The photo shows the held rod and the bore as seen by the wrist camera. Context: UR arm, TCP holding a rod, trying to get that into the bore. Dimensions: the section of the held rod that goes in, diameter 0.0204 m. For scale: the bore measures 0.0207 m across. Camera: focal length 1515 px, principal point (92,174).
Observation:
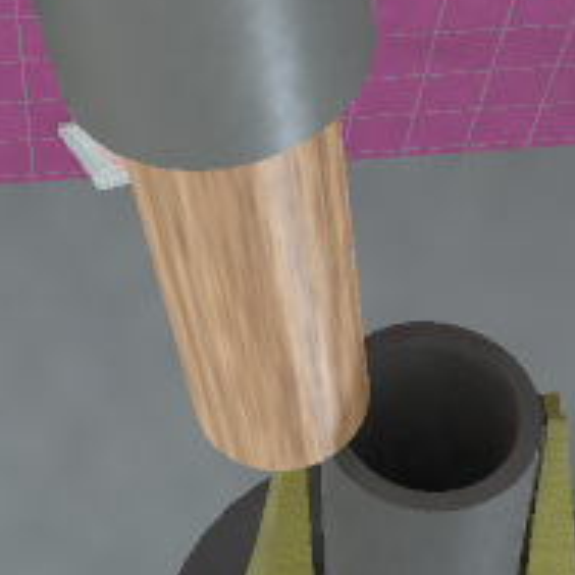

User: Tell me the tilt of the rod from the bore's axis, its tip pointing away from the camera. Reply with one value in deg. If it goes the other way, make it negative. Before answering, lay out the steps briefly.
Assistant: If it were straight, the rod would be seen about 31° from end-on
It's seen about 31° from end-on
Its tail end leans 31 - 31 = 0°
So: 0

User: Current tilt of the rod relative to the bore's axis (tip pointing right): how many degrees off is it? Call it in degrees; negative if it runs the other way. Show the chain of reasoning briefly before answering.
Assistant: Tip at (282,401)
50 mm back along its center line: (228,125)
If it were straight, that would be at (261,119)
The difference has a component of 32.2 px left
At about 10.79 px/mm, that's 32.2 / 10.79 = 3.0 mm
Its tail end leans asin(3.0 / 50) = 3° that way, so its tip points right
So: +3

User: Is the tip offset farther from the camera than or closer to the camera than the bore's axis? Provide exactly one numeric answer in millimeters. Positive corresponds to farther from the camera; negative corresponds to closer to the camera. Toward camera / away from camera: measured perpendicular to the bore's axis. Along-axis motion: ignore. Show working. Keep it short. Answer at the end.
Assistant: Tip at (282,401), bore at (428,412)
Gap along the axis ≈ 1.1 mm
Pushed straight in, it lands at (282,406)
Its miss has a component of 3.0 px farther from the camera
Scale that way ≈ 7.39 px/mm
Offset = 3.0 / 7.39 = 0.4 mm
So: +0.4

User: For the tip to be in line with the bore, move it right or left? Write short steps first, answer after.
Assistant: Tip at (282,401), bore at (428,412)
Gap along the axis ≈ 1.1 mm
Pushed straight in, it lands at (282,406)
Its miss has a component of 146.1 px left
Scale that way ≈ 8.65 px/mm
Offset = 146.1 / 8.65 = 16.9 mm
So: right

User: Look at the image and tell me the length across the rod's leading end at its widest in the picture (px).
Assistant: 139 px

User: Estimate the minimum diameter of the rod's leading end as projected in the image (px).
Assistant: 119 px

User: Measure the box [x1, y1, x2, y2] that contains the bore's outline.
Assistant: [339, 338, 520, 492]

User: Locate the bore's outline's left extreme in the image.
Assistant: (339,410)

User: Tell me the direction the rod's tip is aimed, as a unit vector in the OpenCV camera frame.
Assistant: [0.19, 0.63, 0.75]

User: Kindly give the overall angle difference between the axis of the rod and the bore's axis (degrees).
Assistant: 4°
